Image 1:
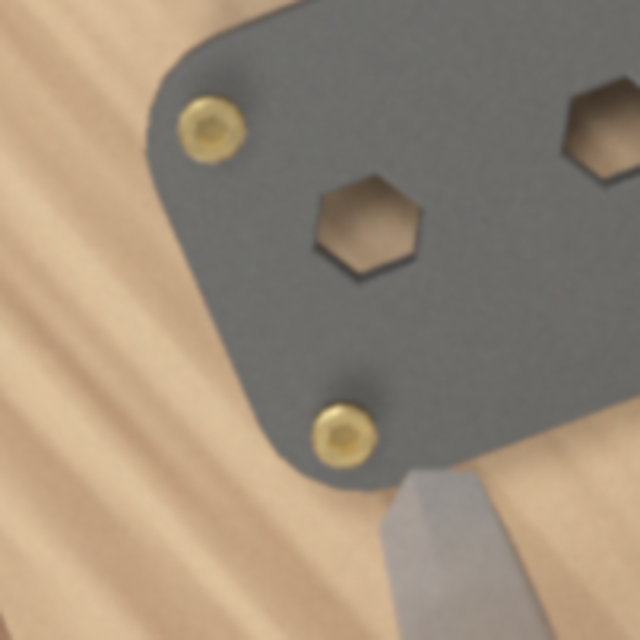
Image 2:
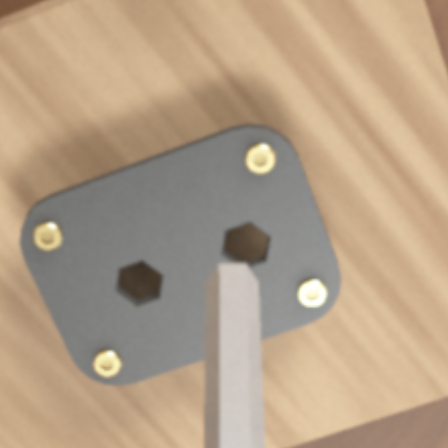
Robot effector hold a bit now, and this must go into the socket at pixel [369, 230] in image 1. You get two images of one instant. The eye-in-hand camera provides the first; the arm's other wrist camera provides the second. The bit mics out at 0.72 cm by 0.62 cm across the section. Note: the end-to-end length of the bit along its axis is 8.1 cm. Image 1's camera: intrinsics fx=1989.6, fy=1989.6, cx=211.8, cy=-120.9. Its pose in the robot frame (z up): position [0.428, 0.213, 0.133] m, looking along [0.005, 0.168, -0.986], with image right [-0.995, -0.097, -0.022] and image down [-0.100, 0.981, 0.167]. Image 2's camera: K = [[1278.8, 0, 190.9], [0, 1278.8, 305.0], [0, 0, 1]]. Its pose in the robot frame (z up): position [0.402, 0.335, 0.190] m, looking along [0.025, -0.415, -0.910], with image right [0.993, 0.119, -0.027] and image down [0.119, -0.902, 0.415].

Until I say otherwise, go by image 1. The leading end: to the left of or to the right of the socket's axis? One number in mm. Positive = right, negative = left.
1.2
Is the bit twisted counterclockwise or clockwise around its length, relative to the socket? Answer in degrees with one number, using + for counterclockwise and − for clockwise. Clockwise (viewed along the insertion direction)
-22
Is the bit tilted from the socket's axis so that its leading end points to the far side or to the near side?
Far side
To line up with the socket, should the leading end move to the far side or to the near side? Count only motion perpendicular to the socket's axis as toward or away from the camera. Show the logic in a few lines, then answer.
Image 1: leading end at (442, 526), socket at (369, 230)
Image 2: leading end at (232, 279), socket at (245, 246)
Let g be the gap along the axis, d the offset away from image 1's camera, and s the offset to the right in image 1
s ≈ 1.2 mm
In image 1 it looks 16.6 mm out along the axis: 0.34 g + 0.94 d - 0.01 s = 16.6
In image 2 it looks 4.5 mm out along the axis: 0.37 g - 0.92 d + 0.1 s = 4.5
Solving: g = 29.4 mm, d = 7.1 mm
Answer: Near side
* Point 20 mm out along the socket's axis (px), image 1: (388, 344)
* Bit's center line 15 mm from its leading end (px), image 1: (467, 602)
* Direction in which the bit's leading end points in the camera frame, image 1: [0.04, 0.08, 1.00]
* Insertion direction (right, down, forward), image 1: [0.02, -0.17, 0.99]
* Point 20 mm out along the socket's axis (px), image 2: (247, 297)
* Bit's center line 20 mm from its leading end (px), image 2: (233, 378)
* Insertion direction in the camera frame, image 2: [0.03, -0.41, 0.91]
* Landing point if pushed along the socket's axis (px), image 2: (231, 205)
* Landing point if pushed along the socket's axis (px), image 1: (403, 322)
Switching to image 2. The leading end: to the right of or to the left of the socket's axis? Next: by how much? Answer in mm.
2.1 mm left
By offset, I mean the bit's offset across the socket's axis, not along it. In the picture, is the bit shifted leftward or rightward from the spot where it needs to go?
It's shifted leftward.
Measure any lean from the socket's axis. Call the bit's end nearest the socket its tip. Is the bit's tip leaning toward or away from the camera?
It's leaning toward the camera.
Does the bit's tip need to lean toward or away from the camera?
It needs to lean away from the camera.
